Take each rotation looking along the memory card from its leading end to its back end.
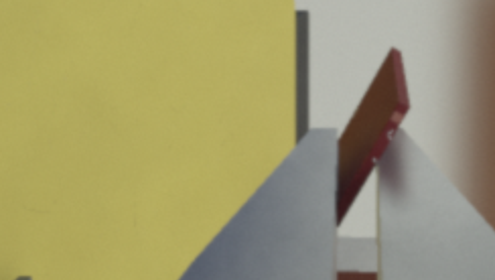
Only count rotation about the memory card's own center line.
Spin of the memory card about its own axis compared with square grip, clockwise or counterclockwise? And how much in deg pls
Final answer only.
Counterclockwise, 28 deg

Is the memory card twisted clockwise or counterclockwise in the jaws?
Counterclockwise
